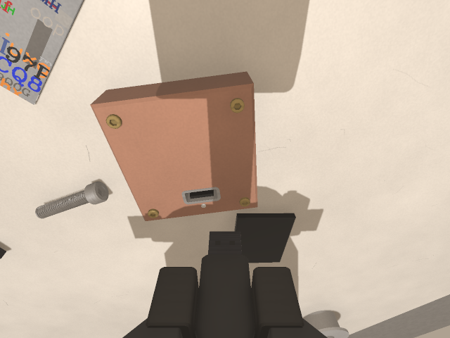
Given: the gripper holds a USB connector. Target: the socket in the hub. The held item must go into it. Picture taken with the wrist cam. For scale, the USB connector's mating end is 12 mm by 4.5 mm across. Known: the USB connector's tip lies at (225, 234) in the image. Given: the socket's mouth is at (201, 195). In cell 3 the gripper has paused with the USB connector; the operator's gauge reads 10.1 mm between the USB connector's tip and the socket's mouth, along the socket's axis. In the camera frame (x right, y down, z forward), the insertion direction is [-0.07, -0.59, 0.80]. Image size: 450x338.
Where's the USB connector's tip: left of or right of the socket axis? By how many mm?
right, 9 mm
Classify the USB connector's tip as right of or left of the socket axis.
right
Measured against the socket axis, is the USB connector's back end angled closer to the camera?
yes
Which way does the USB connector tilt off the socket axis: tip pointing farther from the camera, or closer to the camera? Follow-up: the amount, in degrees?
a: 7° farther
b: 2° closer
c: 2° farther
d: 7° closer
c
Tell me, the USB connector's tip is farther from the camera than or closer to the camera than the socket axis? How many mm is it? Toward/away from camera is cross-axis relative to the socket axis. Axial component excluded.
farther, 12 mm
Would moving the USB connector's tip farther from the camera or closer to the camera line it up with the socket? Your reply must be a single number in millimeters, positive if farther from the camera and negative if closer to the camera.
-12
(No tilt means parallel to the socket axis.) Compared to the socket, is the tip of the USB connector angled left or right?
Right.
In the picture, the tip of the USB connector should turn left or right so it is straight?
left
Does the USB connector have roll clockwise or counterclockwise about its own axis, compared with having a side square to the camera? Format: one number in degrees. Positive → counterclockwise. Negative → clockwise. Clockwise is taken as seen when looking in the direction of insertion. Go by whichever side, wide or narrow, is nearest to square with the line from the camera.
0
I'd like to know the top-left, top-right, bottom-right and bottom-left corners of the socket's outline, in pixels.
(184, 193), (216, 189), (217, 198), (187, 202)
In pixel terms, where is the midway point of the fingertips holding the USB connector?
(225, 291)
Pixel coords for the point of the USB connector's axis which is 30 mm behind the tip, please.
(225, 318)
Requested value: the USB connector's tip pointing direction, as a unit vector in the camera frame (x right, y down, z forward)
[0.00, -0.56, 0.83]
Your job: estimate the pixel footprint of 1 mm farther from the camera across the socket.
1.9
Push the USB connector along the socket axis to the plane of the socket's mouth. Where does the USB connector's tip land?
(223, 215)
